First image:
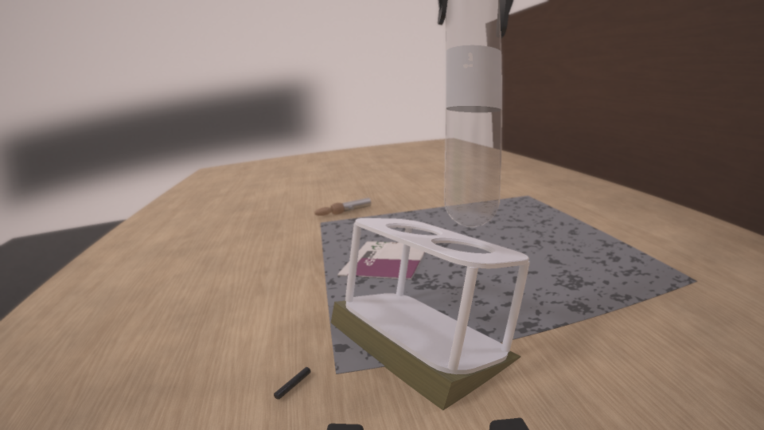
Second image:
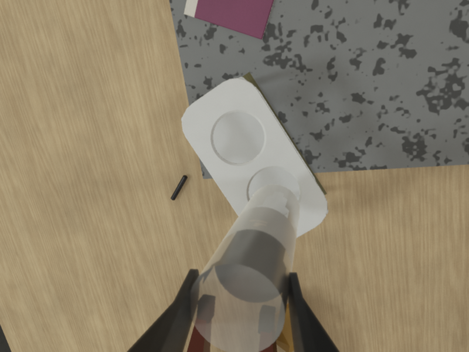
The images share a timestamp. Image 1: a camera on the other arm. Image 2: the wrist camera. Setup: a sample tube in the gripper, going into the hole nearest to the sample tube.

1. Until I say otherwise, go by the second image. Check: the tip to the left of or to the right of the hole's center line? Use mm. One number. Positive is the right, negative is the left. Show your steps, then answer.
Tip at (276, 203), hole at (274, 193)
Gap along the axis ≈ 10.9 mm
Pushed straight in, it lands at (276, 198)
Its miss has a component of 2.3 px to the right
Scale that way ≈ 1.61 px/mm
Offset = 2.3 / 1.61 = 1.4 mm
Final answer: +1.4

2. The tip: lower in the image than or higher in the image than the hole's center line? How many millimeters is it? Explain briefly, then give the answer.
Tip at (276, 203), hole at (274, 193)
Gap along the axis ≈ 10.9 mm
Pushed straight in, it lands at (276, 198)
Its miss has a component of 5.2 px toward the bottom of the picture
Scale that way ≈ 1.55 px/mm
Offset = 5.2 / 1.55 = 3.4 mm
Final answer: lower, 3.4 mm

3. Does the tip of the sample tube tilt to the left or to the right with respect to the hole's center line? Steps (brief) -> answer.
Tip at (276, 203)
50 mm back along its center line: (265, 230)
If it were straight, that would be at (278, 231)
The difference has a component of 12.4 px to the left
At about 2.14 px/mm, that's 12.4 / 2.14 = 5.8 mm
Its rear end leans asin(5.8 / 50) = 7° that way, so its tip points to the right
Final answer: right
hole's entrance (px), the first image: (463, 245)
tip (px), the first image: (470, 226)
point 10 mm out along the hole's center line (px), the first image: (466, 226)
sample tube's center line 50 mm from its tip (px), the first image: (473, 128)
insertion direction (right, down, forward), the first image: [-0.13, 0.98, 0.14]
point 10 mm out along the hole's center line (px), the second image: (274, 197)
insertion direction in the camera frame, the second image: [0.11, -0.19, 0.98]
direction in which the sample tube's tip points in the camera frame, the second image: [0.22, -0.19, 0.96]
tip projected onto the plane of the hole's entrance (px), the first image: (467, 246)

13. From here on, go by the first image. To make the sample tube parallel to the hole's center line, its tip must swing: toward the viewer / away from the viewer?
toward

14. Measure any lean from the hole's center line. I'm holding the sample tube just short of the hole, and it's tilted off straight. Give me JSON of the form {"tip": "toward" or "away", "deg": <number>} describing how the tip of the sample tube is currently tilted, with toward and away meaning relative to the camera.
{"tip": "away", "deg": 2}

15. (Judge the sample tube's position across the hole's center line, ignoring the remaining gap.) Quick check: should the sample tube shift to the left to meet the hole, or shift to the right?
It should shift to the left.

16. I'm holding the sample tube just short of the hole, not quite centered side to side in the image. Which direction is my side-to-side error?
Rightward.
